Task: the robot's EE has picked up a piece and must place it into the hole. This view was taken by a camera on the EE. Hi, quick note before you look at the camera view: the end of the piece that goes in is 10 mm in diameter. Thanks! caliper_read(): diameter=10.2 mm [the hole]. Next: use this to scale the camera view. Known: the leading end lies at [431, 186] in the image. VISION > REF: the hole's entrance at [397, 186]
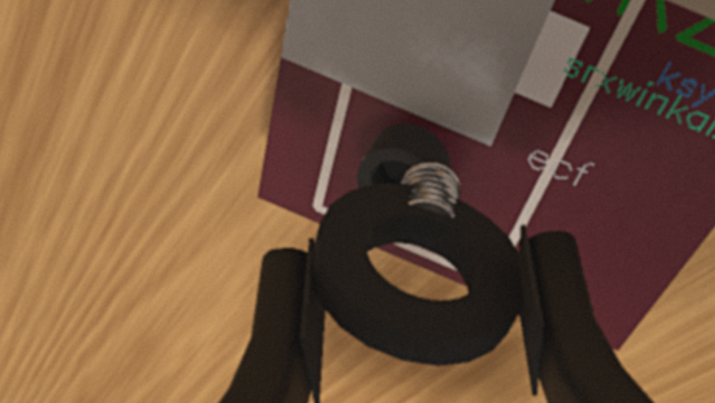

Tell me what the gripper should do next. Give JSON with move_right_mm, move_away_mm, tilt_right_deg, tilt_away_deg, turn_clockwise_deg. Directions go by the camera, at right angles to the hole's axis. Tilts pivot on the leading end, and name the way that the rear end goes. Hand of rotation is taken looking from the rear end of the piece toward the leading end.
{"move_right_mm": -5.2, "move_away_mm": 10.6, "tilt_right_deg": -10, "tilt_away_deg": 4, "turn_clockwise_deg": 0}
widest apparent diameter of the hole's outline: 57 px
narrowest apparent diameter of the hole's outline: 44 px
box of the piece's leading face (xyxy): [402, 161, 460, 209]
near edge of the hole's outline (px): [407, 165]
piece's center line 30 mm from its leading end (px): [412, 313]
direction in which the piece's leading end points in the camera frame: [0.12, -0.74, 0.66]
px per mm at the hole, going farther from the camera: 4.4
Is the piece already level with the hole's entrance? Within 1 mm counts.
no
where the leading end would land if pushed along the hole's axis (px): [445, 155]
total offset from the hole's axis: 11.8 mm
